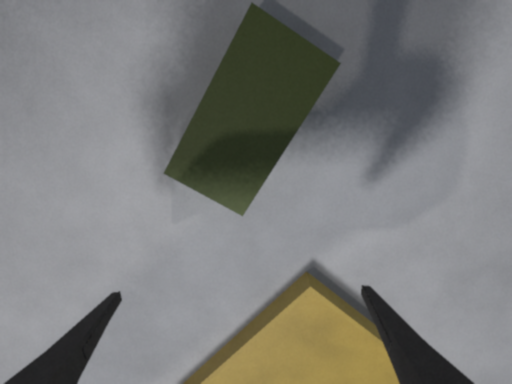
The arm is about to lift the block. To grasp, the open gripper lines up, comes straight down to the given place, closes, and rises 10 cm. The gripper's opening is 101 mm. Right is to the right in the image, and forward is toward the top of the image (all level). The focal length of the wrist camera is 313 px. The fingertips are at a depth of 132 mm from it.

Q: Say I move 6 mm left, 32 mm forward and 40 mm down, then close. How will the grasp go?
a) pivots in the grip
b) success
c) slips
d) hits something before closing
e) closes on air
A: c

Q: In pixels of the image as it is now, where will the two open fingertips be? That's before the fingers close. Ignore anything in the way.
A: [132, 190] and [332, 184]
